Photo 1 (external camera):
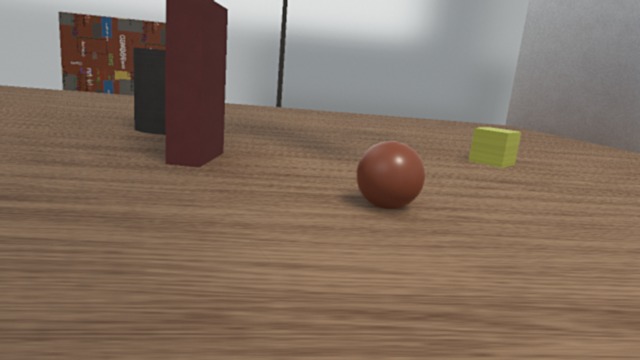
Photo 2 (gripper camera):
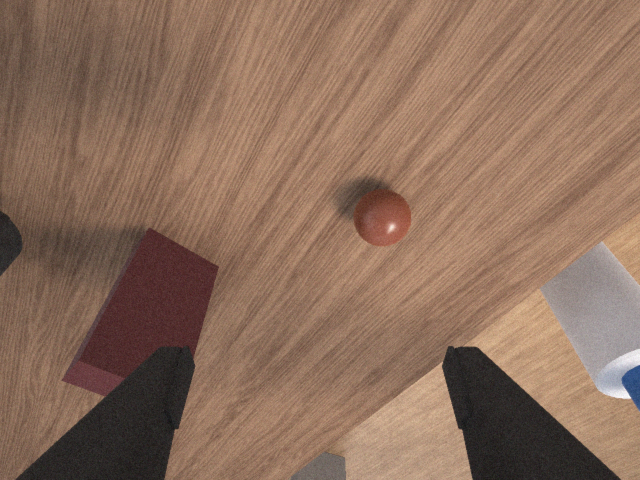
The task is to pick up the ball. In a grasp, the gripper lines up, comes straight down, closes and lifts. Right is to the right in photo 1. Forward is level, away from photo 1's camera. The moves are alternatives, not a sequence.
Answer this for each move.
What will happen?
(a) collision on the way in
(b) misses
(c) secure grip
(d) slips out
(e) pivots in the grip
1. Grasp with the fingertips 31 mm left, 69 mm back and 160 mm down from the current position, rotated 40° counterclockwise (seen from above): c
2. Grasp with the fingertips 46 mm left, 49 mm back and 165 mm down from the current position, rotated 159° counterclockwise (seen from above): a
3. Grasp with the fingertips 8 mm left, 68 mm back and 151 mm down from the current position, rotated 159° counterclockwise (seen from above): d
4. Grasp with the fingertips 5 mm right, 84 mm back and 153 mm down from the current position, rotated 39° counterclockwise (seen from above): a
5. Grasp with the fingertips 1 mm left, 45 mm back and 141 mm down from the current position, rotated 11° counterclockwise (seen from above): b
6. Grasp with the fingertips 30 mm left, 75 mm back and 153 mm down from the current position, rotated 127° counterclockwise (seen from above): c
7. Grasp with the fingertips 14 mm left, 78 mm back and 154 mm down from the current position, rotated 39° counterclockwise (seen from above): c
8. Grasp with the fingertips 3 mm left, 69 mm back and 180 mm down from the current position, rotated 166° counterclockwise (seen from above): a
